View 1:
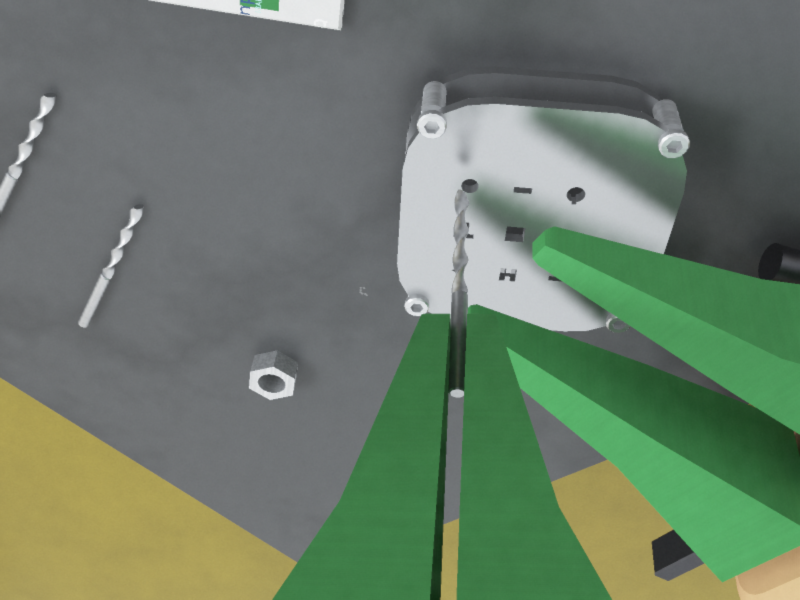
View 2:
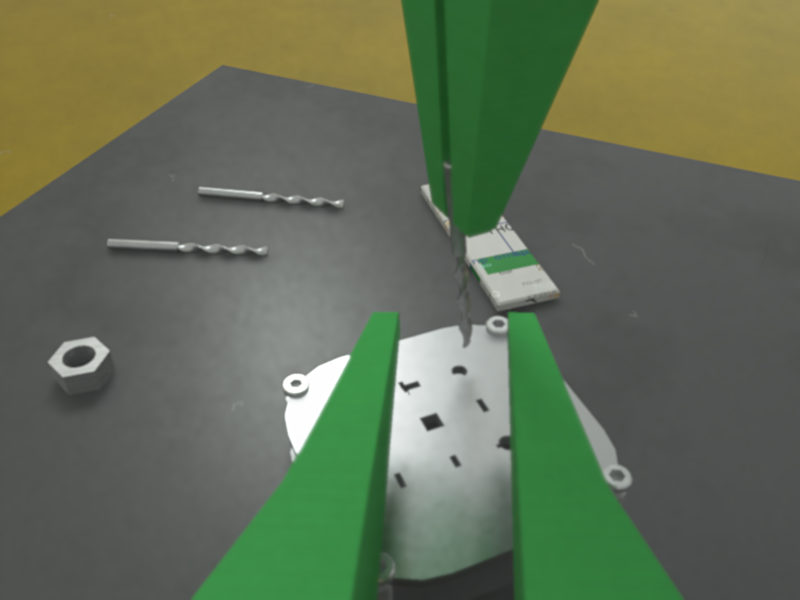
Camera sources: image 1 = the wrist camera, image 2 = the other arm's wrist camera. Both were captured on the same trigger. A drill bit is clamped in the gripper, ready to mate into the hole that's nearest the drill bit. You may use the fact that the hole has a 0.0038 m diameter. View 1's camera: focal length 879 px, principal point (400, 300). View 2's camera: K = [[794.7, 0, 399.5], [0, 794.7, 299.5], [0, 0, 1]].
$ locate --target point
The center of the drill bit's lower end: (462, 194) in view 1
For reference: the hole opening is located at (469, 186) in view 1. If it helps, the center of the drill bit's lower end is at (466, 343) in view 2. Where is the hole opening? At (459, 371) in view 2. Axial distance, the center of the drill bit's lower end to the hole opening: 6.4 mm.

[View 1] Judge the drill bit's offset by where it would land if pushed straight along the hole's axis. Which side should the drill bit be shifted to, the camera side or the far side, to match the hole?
The far side, 2.5 mm.

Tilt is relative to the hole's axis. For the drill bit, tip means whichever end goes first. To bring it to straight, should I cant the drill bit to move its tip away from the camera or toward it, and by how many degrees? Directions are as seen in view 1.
Tip away from the camera, 8°

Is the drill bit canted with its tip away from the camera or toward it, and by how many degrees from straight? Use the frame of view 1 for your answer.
Tip toward the camera, 8°

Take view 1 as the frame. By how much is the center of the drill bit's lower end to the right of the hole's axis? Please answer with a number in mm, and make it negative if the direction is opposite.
-1.6

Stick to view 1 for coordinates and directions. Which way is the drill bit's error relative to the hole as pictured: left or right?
Left
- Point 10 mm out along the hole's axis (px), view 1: (469, 214)
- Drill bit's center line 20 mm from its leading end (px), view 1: (460, 265)
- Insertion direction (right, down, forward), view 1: [0.07, -0.69, 0.72]
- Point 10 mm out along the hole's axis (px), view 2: (461, 339)
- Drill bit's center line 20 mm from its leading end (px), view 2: (461, 279)
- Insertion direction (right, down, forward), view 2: [0.00, 0.76, 0.64]
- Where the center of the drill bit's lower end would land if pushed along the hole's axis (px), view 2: (465, 363)
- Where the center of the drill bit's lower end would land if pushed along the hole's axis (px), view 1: (462, 176)
